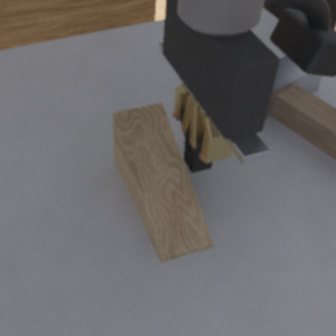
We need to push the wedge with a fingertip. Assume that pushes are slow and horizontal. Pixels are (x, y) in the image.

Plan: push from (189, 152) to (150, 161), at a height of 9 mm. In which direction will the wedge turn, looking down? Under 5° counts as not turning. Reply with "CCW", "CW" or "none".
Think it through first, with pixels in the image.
In the image, it goes mostly left.
The center of mass is at (153, 171). Projected to the push's height, it's at (152, 179).
The push's line passes above the center of mass.
Pushing left, above the center of mass, turns it counterclockwise.
Answer: CCW
